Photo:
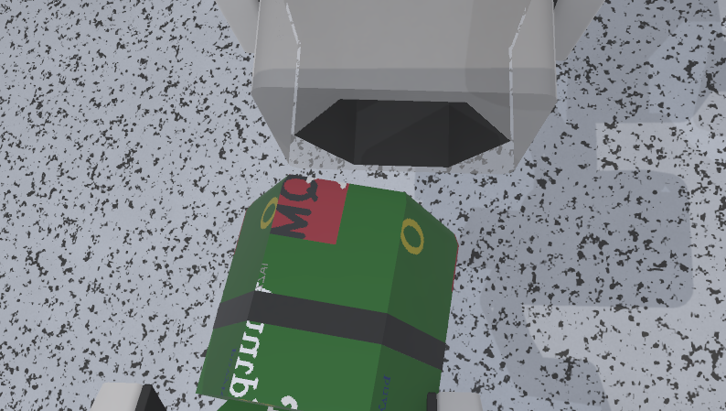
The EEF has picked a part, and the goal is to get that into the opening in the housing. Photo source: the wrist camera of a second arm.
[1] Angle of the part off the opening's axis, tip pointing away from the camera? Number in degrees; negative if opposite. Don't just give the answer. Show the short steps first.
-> If it were straight, the part would be seen about 78° from end-on
It's seen about 71° from end-on
Its tail end leans 78 - 71 = 7° closer to the camera, so its tip points farther from the camera
Answer: 7
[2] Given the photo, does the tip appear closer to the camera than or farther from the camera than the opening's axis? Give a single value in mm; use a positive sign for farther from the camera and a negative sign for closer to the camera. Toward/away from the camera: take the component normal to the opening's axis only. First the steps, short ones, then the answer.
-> Tip at (353, 217), opening at (401, 138)
Gap along the axis ≈ 13.0 mm
Pushed straight in, it lands at (358, 114)
Its miss has a component of 21.4 px closer to the camera
Scale that way ≈ 2.76 px/mm
Offset = 21.4 / 2.76 = 7.8 mm
Answer: -7.8
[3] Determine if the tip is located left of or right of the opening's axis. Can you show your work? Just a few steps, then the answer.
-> Tip at (353, 217), opening at (401, 138)
Gap along the axis ≈ 13.0 mm
Pushed straight in, it lands at (358, 114)
Its miss has a component of 44.4 px left
Scale that way ≈ 7.73 px/mm
Offset = 44.4 / 7.73 = 5.7 mm
Answer: left
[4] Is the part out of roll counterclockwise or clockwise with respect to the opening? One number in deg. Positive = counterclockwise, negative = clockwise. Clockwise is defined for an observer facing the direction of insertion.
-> 1
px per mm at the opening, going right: 7.4
